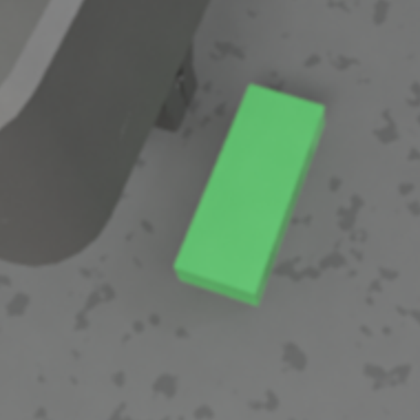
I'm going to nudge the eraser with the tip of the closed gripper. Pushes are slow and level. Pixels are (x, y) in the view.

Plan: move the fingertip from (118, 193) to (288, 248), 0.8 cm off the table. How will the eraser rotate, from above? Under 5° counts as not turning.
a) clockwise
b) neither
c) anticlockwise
c
